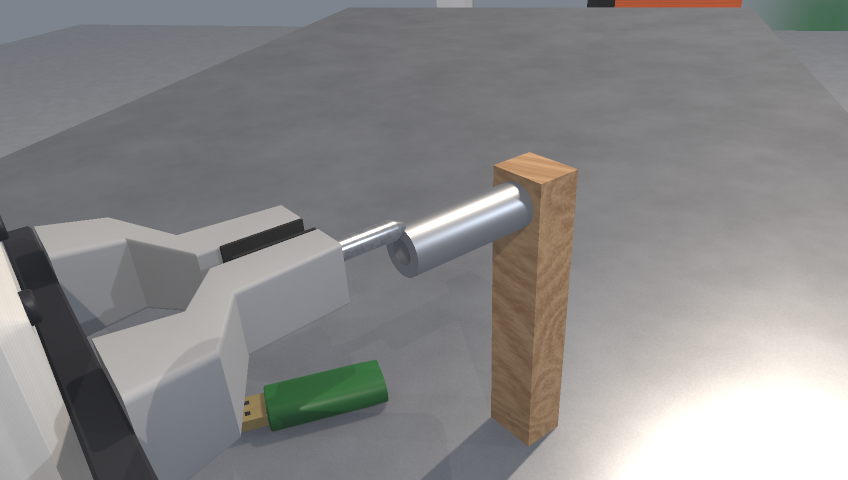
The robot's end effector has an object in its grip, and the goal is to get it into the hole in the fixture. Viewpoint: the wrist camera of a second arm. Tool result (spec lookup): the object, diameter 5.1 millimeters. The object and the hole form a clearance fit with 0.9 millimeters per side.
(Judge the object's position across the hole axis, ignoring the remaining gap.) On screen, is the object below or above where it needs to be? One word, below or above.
above
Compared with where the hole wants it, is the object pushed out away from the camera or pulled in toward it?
Pulled in
